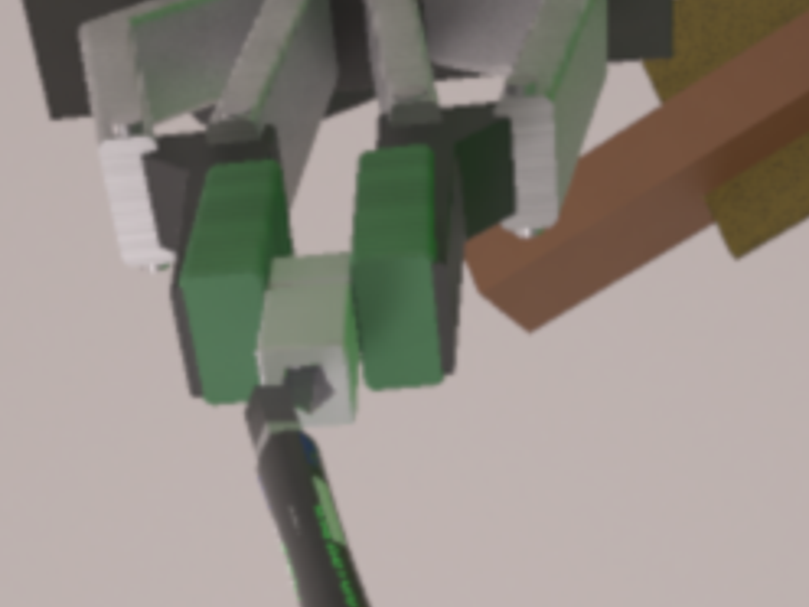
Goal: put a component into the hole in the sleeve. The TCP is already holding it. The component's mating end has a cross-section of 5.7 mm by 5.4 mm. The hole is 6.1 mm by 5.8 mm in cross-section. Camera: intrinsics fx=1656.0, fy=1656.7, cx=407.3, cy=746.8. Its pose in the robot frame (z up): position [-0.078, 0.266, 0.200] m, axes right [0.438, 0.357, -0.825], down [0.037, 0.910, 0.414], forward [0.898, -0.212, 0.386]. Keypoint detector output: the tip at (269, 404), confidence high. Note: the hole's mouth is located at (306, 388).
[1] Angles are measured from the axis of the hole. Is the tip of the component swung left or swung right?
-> It's swung left.

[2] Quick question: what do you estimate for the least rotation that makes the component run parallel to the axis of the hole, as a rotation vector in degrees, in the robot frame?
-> [8, 8, 5]

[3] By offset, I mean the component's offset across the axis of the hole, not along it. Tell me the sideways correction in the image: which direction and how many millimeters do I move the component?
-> Right, 4 mm

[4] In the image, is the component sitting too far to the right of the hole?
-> No

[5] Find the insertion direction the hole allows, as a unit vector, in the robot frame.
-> [0.67, -0.74, 0.02]

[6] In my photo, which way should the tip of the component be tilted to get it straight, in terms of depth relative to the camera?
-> Toward the camera

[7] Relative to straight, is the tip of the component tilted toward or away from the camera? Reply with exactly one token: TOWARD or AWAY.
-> AWAY
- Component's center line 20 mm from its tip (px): (298, 493)
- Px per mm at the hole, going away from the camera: 8.2
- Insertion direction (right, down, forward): [0.01, -0.64, 0.77]
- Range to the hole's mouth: 18.6 cm
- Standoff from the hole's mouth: 3 mm
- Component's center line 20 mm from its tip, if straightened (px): (255, 501)
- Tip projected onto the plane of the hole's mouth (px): (271, 389)
